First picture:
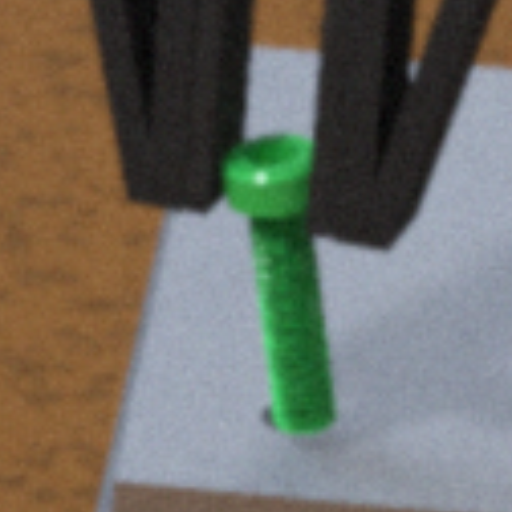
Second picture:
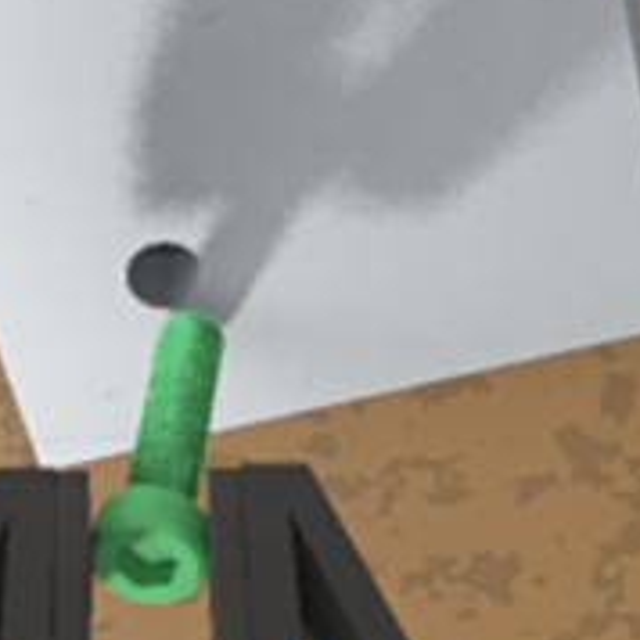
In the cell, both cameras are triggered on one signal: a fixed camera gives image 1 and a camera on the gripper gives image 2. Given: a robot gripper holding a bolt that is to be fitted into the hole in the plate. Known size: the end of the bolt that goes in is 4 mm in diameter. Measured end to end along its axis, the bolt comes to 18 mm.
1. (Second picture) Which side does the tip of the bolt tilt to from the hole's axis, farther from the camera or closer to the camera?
Closer
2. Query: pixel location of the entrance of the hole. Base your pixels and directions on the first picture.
(296, 418)
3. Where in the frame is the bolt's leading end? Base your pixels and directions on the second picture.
(191, 337)
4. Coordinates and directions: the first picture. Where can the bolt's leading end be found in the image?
(306, 420)
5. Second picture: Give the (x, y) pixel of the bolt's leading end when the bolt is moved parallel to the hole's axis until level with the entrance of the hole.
(191, 322)
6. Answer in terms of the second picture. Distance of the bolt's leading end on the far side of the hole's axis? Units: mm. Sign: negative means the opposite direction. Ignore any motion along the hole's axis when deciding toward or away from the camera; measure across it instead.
3
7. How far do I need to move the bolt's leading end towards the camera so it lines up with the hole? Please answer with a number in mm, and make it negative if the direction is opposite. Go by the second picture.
3
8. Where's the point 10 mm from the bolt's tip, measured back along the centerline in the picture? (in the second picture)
(168, 455)
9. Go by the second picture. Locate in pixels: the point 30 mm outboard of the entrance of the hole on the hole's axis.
(175, 607)
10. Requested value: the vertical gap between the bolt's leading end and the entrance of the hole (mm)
2
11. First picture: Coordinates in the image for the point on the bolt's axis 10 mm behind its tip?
(287, 277)
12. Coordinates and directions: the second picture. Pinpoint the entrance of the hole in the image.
(164, 275)
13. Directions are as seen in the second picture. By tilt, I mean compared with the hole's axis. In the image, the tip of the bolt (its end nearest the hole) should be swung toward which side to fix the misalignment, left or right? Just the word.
left
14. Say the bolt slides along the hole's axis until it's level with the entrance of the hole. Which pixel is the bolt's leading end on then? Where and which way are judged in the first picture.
(304, 442)
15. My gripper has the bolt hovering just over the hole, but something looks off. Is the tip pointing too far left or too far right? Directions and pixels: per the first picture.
Too far right.
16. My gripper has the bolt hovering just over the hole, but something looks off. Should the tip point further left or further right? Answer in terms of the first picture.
Further left.
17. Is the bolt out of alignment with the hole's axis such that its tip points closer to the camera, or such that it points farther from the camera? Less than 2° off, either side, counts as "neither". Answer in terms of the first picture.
Farther
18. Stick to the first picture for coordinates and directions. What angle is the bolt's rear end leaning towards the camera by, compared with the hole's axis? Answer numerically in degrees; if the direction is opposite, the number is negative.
5
